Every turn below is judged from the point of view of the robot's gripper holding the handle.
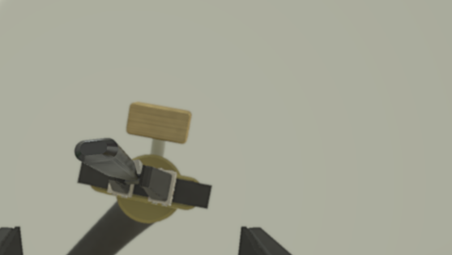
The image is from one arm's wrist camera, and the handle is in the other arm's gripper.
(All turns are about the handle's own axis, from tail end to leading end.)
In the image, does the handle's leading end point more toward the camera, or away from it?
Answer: Toward
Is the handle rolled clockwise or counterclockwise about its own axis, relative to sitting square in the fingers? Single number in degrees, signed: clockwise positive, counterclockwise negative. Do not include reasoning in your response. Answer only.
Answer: +16
